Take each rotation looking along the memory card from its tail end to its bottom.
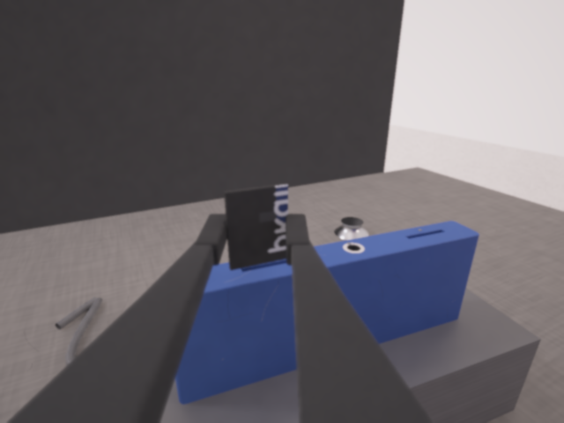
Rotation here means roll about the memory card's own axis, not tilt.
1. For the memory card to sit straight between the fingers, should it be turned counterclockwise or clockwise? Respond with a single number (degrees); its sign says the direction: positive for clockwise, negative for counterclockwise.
22
